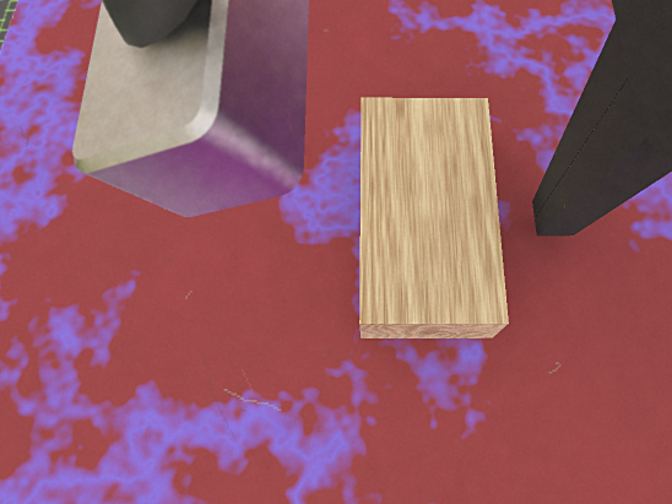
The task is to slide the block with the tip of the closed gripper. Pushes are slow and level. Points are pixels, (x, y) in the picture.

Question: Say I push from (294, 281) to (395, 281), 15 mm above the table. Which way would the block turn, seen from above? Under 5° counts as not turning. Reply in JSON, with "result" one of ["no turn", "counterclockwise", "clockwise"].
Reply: {"result": "counterclockwise"}
